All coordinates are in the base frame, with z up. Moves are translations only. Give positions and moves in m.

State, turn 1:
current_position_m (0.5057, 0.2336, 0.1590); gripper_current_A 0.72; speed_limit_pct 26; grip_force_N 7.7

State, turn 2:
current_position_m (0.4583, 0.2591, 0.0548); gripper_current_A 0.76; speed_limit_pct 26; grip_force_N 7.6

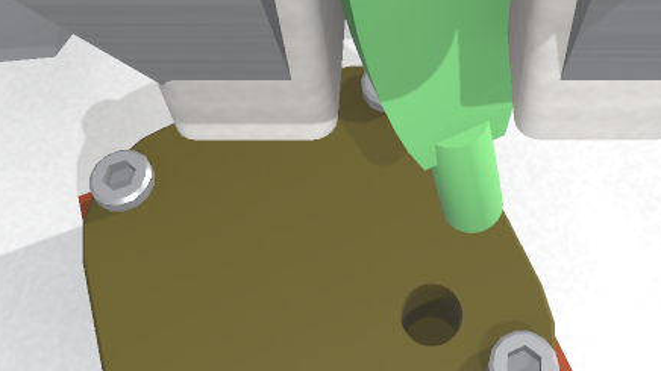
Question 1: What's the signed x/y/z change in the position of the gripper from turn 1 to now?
(-0.0474, 0.0255, -0.1042)
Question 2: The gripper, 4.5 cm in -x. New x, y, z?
(0.4133, 0.2591, 0.0548)
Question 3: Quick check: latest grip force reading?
7.6 N
